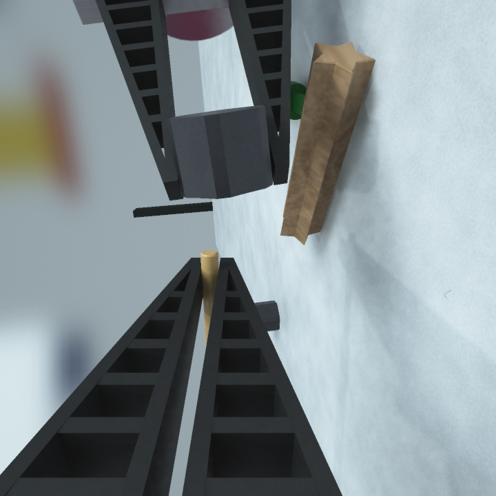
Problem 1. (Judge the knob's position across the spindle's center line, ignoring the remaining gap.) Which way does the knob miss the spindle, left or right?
right
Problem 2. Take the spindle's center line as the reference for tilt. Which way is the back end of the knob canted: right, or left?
It's canted left.
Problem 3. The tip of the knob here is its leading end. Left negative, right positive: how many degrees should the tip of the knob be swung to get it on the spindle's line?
-7°
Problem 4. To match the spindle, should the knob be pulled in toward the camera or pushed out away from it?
Pulled in
